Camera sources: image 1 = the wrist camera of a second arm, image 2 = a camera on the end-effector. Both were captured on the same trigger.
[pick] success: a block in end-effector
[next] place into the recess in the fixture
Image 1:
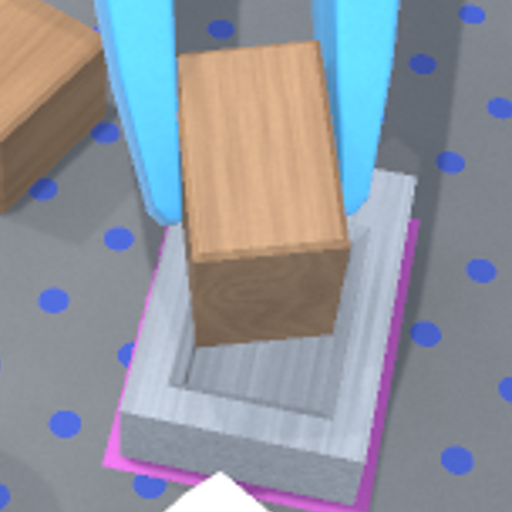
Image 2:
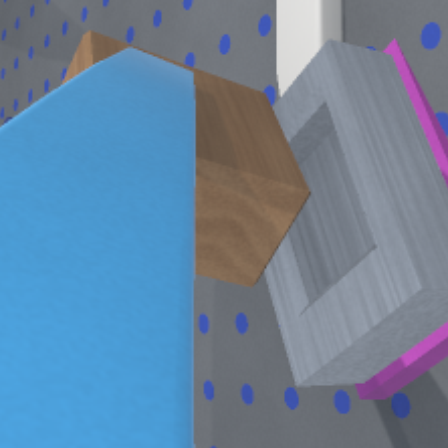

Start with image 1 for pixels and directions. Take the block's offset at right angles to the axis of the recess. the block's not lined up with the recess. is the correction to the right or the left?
to the right

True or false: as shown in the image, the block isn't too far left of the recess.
False

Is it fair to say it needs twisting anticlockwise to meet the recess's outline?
No

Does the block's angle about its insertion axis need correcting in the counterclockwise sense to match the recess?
No.

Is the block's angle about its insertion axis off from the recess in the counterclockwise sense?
Yes.

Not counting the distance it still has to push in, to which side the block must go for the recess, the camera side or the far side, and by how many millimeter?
To the camera side, 2 mm.

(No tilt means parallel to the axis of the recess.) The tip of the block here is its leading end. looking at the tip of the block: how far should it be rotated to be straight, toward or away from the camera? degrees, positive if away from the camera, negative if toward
-10°

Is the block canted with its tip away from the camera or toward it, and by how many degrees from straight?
Tip away from the camera, 10°

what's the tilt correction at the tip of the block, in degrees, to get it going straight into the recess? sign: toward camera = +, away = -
+10°
